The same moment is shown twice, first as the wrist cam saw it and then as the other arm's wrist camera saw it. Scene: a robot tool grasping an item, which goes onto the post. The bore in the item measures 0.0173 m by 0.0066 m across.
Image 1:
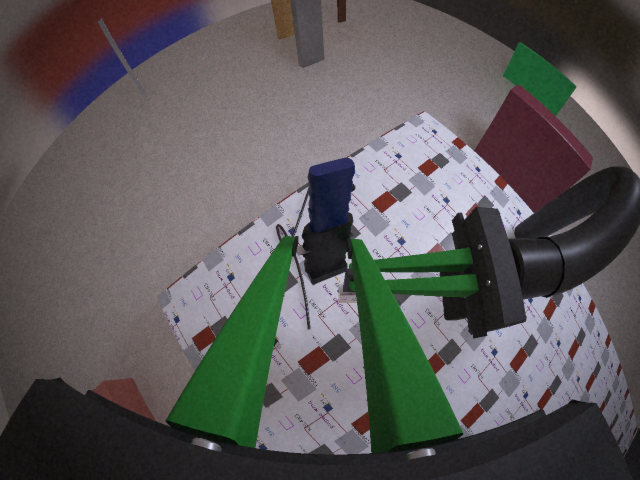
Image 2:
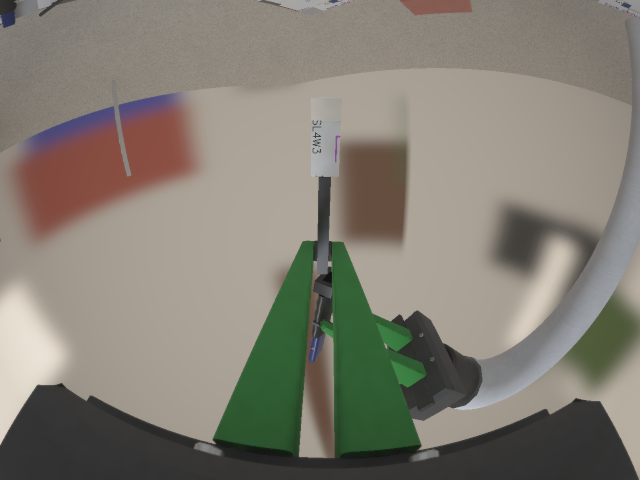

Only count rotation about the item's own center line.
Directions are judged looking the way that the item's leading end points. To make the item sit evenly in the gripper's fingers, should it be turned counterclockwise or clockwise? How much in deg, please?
Clockwise, 26°
